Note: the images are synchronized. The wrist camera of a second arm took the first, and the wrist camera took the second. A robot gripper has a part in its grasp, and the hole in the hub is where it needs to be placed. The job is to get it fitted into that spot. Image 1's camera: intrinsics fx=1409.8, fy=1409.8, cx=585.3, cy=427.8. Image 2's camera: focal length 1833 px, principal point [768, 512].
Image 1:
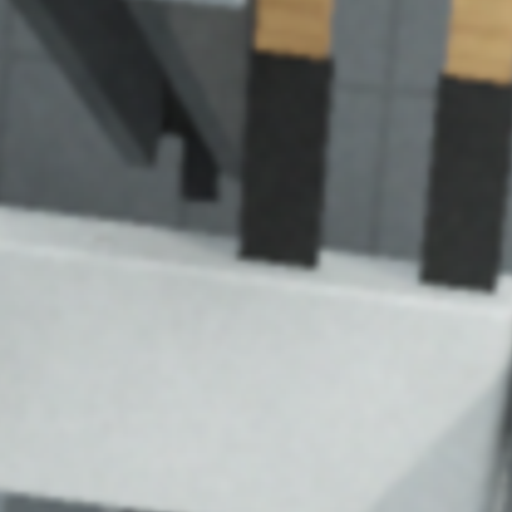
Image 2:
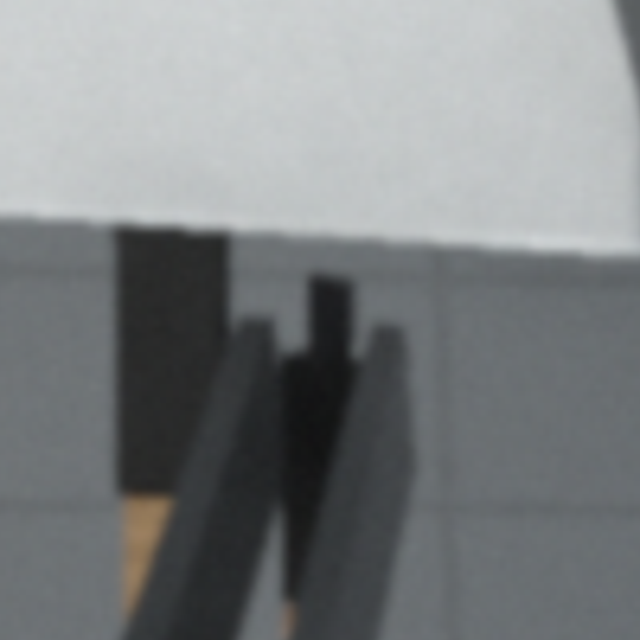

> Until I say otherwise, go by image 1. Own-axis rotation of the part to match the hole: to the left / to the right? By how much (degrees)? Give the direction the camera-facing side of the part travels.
Unclear from this view: probably between 73.0 deg left and 13.0 deg left. I'd look again from closer, or from another side.
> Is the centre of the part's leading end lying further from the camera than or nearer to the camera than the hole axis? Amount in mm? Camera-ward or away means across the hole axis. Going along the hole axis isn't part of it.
further, 4 mm
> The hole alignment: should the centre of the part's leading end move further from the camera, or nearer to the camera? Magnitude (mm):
nearer, 4 mm
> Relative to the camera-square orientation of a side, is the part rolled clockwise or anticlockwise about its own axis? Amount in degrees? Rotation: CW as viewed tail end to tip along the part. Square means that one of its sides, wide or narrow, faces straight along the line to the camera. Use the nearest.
Hard to tell from this view: probably between 19.0 deg clockwise and 41.0 deg anticlockwise. I'd look again from closer, or from another side.
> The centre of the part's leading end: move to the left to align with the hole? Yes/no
yes
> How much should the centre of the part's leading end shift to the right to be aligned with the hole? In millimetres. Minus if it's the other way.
-12
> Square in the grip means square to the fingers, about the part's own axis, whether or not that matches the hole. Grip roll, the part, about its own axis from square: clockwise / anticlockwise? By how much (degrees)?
Hard to tell from this view: probably between 16.0 deg clockwise and 44.0 deg anticlockwise. I'd look again from closer, or from another side.
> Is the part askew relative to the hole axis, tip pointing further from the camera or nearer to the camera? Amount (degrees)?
Hard to tell from this view: somewhere between 19.0 deg nearer and 10.0 deg further. I'd look again from closer, or from another side.
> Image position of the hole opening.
[99, 239]
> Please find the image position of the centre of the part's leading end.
[198, 201]
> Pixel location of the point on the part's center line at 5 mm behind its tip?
[201, 162]
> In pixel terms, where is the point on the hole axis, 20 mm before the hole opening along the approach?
[104, 79]
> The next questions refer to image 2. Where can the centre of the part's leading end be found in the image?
[330, 277]
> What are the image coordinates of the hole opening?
[421, 234]
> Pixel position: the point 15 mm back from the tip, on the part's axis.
[329, 425]
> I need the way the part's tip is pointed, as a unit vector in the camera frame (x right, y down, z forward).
[0.07, -0.96, -0.28]
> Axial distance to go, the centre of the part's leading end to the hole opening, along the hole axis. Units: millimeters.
5 mm
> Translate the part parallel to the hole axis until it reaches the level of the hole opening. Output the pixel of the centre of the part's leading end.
[331, 223]
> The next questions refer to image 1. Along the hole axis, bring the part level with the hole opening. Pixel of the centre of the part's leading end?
[196, 240]
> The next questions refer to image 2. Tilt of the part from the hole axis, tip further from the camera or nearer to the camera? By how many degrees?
nearer, 4.4 deg
